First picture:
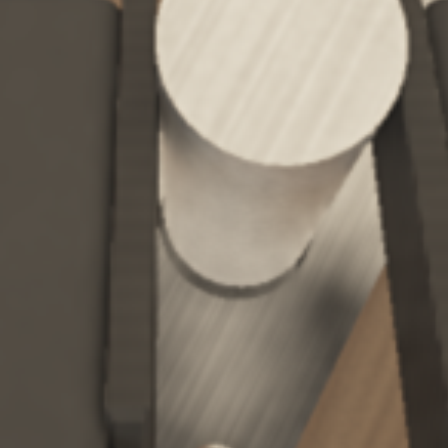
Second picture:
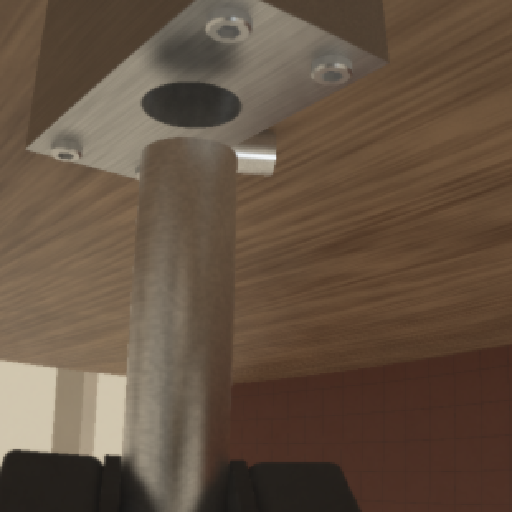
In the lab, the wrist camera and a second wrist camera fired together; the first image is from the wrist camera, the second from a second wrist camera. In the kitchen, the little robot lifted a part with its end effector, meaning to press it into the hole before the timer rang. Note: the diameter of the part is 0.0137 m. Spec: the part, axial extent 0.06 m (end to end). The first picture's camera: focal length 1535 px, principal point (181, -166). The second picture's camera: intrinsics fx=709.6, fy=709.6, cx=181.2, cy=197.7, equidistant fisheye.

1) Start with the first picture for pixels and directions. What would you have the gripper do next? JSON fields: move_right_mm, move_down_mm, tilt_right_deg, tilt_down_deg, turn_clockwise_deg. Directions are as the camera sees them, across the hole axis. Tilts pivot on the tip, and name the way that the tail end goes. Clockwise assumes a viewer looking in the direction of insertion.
{"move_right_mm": 0.0, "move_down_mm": -0.2, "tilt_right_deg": 0, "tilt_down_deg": 0, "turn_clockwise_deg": 0}

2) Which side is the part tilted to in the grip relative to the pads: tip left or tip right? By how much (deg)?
0°
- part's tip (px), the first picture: (239, 208)
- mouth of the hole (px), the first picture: (236, 219)
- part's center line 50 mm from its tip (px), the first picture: (270, 82)
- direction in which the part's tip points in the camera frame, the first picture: [0.00, 0.38, 0.93]
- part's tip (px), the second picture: (189, 157)
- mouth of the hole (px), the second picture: (191, 106)
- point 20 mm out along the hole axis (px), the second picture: (186, 236)
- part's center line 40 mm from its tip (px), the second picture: (175, 445)
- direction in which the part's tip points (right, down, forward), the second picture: [0.05, -0.94, 0.34]
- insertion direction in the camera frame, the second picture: [0.04, -0.94, 0.34]
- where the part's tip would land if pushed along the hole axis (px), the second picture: (191, 105)
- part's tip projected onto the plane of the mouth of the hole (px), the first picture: (236, 220)
